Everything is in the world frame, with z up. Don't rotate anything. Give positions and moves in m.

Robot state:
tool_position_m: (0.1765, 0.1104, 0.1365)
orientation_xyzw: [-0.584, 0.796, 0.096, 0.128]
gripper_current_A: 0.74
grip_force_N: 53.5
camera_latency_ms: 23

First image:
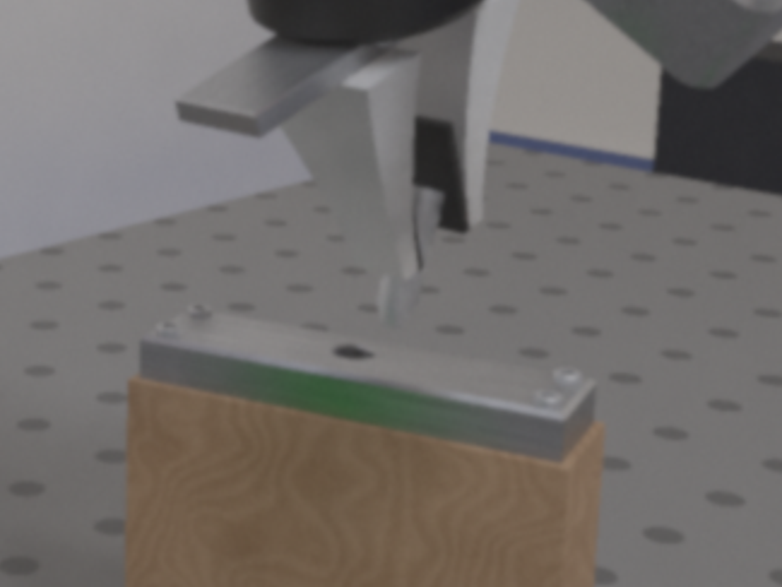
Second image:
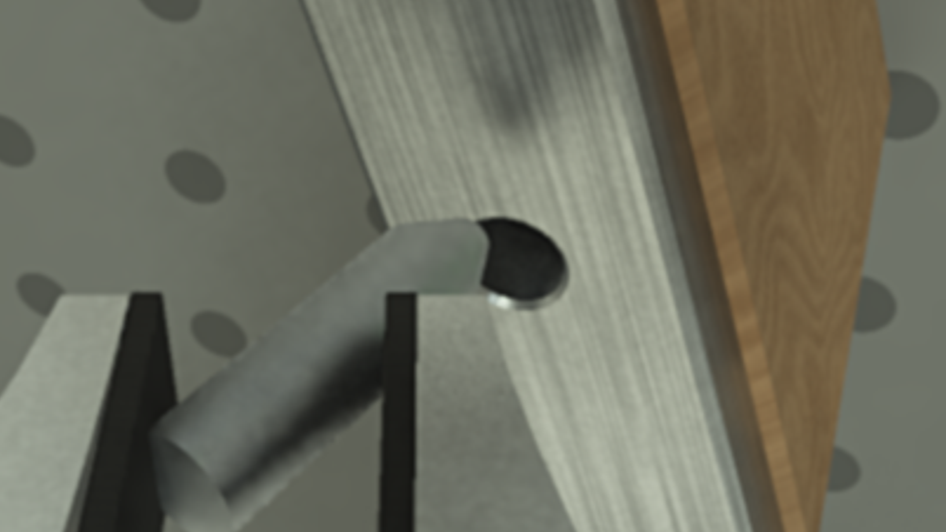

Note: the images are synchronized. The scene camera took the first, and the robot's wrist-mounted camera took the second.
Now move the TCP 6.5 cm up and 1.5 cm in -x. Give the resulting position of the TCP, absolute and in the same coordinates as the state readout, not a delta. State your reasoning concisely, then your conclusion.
Now at (0.1765, 0.1104, 0.1365)
Move by (-0.0150, 0.0000, 0.0650)
x: 0.1765 - 0.0150 = 0.1615
y: 0.1104 + 0.0000 = 0.1104
z: 0.1365 + 0.0650 = 0.2015
Answer: (0.1615, 0.1104, 0.2015)
